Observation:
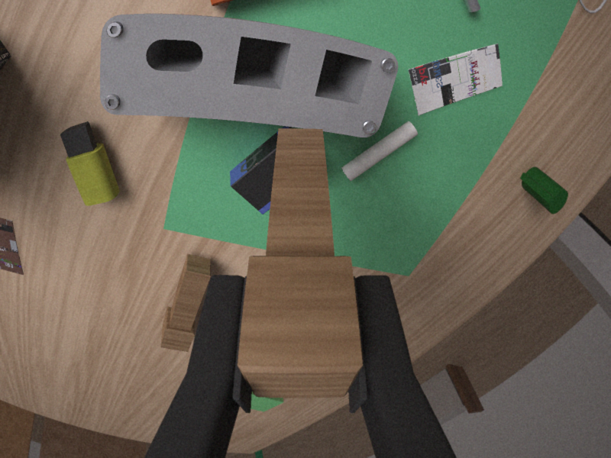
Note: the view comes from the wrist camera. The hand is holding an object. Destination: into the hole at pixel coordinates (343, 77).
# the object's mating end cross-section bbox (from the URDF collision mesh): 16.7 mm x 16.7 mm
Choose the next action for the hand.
Swing the object's tail end 11° to the right and 9° toward the top of the picture, pivoting on its tip. Turn it 13° clockwise, as seen from its tail end. Shift the object 18.0 mm to the right and 26.4 mm toward the top of the picture. Then push it straight in.
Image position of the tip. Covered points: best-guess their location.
[300, 146]
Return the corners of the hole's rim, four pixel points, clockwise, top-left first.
[326, 49], [372, 60], [359, 104], [314, 96]
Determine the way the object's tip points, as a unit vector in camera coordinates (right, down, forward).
[-0.01, -0.75, 0.66]
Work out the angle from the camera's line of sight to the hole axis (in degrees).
21
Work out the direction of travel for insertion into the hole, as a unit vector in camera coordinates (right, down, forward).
[-0.20, -0.62, 0.76]
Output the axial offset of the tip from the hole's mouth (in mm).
4.5
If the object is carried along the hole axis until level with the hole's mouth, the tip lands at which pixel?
[298, 141]
